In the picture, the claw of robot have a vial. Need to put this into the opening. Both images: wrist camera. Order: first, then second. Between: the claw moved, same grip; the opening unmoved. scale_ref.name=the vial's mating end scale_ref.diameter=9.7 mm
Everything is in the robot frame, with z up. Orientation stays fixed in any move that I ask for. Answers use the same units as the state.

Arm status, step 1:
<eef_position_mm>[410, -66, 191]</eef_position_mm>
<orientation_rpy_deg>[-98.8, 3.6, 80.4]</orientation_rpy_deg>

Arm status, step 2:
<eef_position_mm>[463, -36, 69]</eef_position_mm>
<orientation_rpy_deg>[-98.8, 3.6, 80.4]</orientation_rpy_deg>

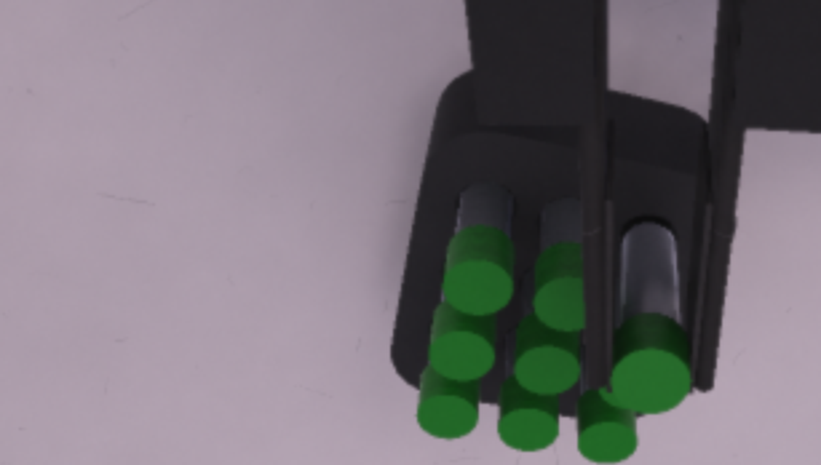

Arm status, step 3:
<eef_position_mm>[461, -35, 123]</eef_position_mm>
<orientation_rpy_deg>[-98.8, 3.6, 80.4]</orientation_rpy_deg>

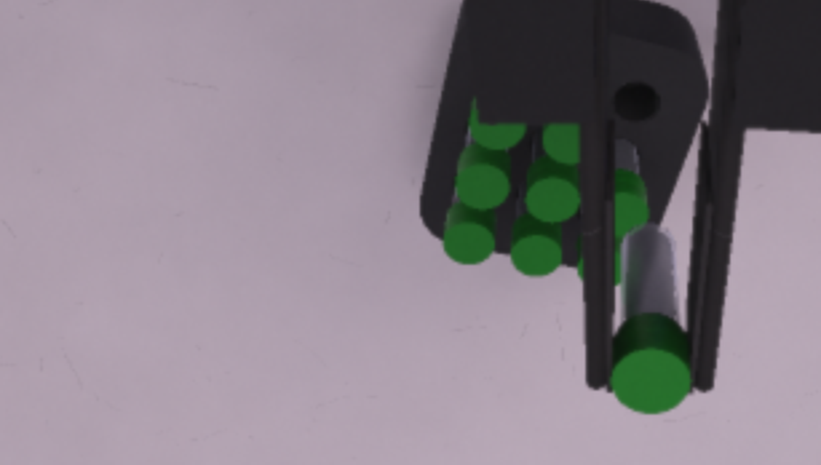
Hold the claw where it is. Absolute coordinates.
[461, -35, 123]
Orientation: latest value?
[-98.8, 3.6, 80.4]
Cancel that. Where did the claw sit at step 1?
[410, -66, 191]
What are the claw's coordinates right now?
[461, -35, 123]
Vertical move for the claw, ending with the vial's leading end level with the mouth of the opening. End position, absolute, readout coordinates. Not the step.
[461, -35, 62]
